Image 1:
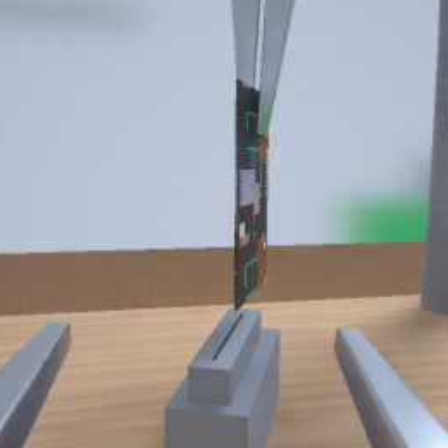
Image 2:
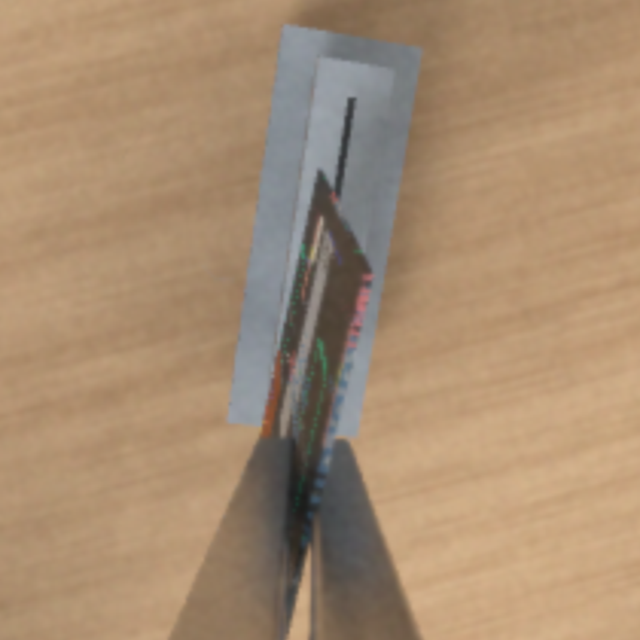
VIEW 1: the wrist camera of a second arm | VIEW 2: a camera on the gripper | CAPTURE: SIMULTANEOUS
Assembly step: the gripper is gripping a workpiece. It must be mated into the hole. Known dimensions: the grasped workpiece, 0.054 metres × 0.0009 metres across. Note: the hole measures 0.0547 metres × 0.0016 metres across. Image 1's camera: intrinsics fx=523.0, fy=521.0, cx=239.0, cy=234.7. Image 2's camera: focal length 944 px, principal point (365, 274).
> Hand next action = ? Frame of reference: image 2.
Turn the workpiece 3.6 degrees counterclockwise, as seen from its rear end. Move the workpiece 9 mm right and 12 mm up in the image. Then push it straight in.

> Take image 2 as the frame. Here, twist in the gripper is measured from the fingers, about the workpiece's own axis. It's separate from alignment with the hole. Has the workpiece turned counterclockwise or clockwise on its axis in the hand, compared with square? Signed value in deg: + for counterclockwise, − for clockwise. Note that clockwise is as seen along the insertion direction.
-10.4
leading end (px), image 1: (251, 294)
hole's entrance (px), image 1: (229, 334)
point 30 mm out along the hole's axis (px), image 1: (230, 262)
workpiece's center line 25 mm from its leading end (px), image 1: (252, 237)
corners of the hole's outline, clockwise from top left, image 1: (240, 313), (243, 314), (216, 359), (211, 359)
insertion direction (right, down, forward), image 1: [-0.01, 0.99, 0.17]
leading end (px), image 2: (289, 307)
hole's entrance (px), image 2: (330, 233)
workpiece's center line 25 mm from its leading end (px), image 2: (293, 346)
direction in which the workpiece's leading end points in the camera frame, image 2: [-0.10, -0.23, 0.97]
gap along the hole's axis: 13 mm
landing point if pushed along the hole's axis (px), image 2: (288, 291)
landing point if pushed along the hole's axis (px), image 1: (251, 324)

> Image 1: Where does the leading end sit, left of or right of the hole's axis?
right

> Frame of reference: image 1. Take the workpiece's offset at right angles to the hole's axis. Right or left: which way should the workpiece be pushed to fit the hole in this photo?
It should be pushed to the left.
